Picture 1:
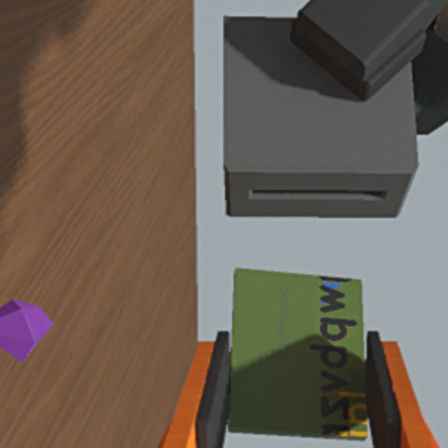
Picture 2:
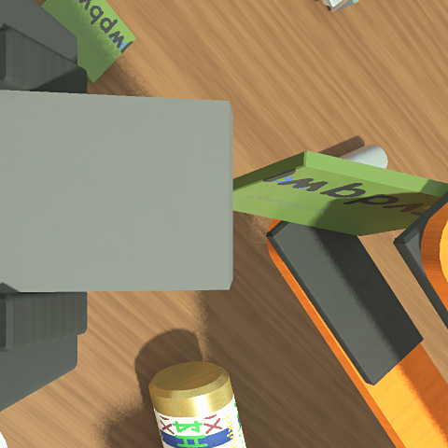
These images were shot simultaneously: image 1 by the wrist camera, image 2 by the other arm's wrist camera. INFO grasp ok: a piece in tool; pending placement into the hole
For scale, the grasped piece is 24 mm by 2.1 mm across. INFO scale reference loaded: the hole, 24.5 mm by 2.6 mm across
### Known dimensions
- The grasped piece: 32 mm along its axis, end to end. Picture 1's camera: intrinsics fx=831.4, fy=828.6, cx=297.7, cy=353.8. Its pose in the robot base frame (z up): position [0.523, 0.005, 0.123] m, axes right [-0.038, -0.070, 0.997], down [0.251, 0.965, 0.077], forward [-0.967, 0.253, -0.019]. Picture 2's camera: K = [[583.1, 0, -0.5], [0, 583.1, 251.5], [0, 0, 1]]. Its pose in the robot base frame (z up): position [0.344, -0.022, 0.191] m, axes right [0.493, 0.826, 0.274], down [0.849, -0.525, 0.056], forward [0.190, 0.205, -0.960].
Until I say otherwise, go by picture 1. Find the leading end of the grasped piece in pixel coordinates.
(298, 275)
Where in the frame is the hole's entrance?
(318, 194)
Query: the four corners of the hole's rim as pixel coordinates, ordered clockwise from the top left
(252, 191), (383, 192), (381, 198), (252, 197)
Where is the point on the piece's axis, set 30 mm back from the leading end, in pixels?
(298, 424)
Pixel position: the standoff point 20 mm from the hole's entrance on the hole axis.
(321, 294)
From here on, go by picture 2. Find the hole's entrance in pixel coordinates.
(164, 212)
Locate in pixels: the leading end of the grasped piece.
(244, 180)
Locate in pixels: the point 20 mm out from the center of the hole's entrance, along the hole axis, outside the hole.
(297, 214)
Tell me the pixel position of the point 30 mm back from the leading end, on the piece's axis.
(414, 217)
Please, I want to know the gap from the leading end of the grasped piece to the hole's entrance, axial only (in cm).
1.43 cm
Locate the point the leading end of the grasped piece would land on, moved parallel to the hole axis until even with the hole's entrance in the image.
(152, 178)
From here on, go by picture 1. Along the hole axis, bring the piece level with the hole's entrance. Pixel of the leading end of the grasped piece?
(296, 207)
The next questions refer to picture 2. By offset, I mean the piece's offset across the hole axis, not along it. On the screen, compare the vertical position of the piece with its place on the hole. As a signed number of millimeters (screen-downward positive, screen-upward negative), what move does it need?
+4.7 mm
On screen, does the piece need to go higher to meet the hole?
No
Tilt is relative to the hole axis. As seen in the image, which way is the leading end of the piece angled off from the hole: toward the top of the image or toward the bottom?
top
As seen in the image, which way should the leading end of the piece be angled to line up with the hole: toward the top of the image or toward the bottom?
bottom
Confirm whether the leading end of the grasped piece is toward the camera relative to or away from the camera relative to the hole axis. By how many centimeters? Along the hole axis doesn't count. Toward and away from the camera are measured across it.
away, 0.43 cm
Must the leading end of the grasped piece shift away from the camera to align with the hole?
no
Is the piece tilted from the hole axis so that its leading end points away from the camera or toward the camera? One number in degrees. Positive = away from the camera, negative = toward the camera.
-1
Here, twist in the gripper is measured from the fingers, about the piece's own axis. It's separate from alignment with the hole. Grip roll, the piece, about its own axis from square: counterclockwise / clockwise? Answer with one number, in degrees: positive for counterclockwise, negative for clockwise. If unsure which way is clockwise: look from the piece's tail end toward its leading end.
-10
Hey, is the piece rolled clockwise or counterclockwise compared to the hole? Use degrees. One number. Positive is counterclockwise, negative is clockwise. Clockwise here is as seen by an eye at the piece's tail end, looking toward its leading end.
-7
